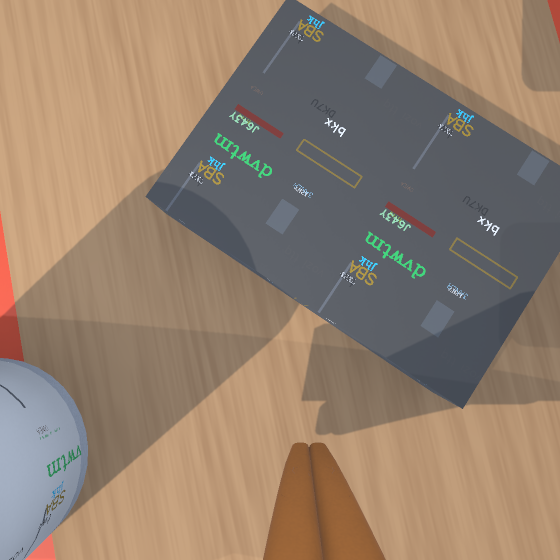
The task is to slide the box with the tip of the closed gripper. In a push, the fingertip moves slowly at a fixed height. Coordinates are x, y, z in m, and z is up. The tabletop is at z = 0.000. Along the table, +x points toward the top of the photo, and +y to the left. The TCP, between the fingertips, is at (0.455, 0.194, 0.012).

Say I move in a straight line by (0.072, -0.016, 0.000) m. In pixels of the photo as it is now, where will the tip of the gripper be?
(351, 250)

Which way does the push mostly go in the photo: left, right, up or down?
up

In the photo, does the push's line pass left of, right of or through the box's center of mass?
Through it

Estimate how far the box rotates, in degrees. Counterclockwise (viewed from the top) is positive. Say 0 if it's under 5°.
0
